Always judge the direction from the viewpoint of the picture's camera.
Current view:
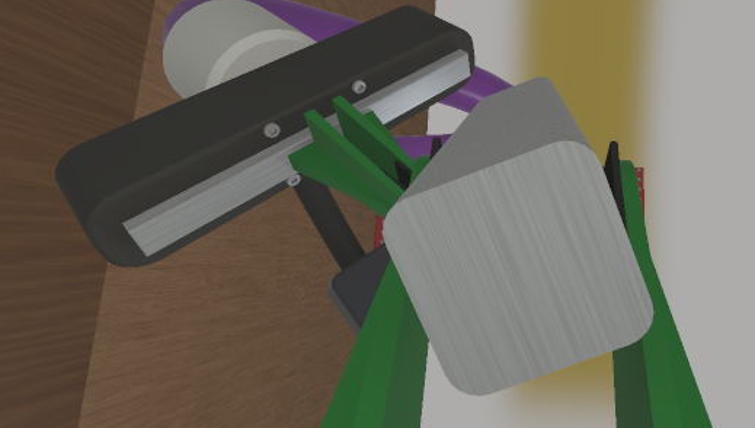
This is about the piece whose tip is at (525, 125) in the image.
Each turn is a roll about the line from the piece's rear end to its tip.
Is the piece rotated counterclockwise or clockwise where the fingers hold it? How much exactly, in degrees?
22° counterclockwise
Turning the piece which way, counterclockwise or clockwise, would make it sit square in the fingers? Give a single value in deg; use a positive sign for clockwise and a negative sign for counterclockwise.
22
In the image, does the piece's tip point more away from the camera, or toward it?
away
